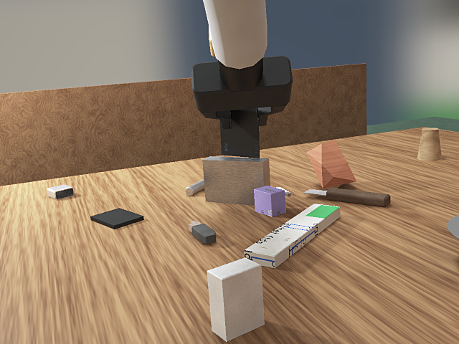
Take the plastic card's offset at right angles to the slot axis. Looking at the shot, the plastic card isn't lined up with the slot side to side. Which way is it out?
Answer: Right
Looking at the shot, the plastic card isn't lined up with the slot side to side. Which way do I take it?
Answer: Left
